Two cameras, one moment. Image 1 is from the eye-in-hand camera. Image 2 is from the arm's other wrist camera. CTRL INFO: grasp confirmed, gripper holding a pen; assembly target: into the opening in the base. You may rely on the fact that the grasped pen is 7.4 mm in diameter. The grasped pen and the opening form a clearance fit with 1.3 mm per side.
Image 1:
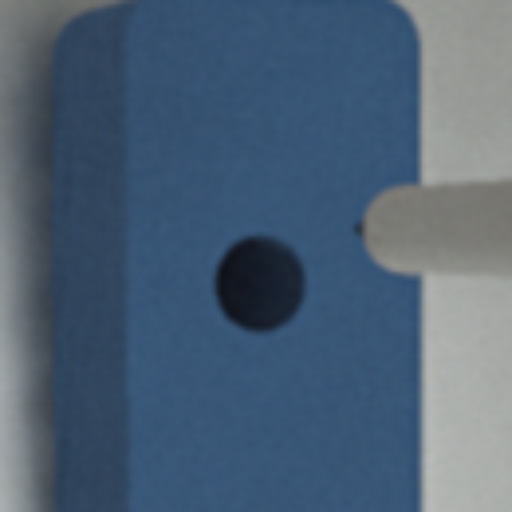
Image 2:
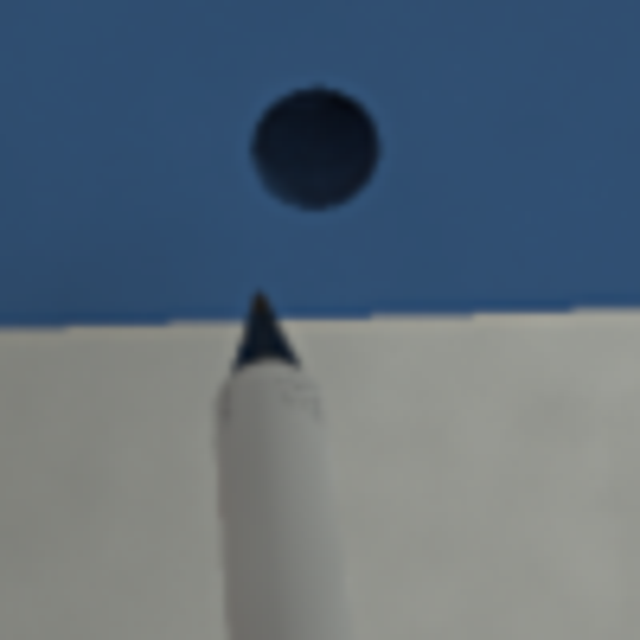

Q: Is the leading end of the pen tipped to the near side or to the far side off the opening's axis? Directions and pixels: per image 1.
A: far side
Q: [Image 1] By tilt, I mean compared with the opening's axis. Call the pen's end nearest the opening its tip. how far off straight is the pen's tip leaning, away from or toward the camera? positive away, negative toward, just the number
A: +7.9°
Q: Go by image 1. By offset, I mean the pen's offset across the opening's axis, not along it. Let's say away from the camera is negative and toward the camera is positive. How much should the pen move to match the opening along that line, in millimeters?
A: -1.4 mm
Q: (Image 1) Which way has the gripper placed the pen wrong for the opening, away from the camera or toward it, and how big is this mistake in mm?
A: Toward the camera, 1.4 mm.
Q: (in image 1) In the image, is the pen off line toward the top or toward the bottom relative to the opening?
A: Toward the top
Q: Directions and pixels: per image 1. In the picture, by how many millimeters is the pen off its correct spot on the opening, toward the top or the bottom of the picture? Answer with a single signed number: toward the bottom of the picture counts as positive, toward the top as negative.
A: -5.6 mm
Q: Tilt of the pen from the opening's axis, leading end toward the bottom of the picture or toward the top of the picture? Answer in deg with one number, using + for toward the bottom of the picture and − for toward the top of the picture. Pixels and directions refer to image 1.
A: -0.2
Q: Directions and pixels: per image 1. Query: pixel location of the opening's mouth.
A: (260, 283)
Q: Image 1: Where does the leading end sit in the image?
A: (358, 229)
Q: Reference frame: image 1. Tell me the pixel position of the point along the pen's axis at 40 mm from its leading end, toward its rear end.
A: (490, 229)
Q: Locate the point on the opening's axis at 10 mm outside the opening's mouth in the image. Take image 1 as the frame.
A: (295, 285)
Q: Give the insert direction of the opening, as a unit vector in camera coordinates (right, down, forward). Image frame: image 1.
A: [-0.39, 0.00, 0.92]
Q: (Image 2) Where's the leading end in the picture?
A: (259, 295)
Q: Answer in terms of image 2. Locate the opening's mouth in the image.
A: (315, 149)
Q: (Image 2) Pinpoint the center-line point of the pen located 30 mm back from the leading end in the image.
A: (280, 525)
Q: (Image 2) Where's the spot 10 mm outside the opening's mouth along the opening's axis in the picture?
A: (323, 190)
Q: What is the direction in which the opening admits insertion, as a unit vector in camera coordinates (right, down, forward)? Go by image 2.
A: [-0.02, -0.34, 0.94]
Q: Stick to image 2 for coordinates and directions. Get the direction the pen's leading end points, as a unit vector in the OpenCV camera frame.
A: [-0.02, -0.46, 0.89]
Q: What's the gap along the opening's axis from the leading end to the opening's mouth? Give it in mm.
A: 28.9 mm
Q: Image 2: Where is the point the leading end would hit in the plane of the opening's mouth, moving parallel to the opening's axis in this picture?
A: (243, 165)
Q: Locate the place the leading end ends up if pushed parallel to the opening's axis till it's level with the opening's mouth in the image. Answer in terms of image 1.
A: (249, 229)
